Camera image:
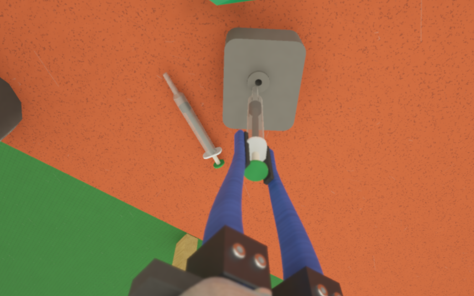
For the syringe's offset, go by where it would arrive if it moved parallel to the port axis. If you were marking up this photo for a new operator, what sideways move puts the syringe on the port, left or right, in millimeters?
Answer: Right, 3 mm
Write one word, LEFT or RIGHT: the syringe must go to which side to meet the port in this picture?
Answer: RIGHT
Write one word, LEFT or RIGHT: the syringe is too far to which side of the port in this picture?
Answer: LEFT
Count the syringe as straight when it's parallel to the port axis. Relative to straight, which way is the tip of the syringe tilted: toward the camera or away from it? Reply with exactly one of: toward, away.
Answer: away
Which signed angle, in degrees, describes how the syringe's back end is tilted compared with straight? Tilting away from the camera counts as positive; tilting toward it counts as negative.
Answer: -2°
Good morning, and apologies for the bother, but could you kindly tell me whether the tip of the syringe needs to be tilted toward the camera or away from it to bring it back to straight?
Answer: Toward
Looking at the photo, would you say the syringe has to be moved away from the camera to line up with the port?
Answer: No
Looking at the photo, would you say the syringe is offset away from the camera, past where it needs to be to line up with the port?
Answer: Yes
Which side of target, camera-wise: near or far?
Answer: Far.
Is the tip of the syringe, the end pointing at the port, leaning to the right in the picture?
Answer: Yes
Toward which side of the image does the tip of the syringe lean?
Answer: Right
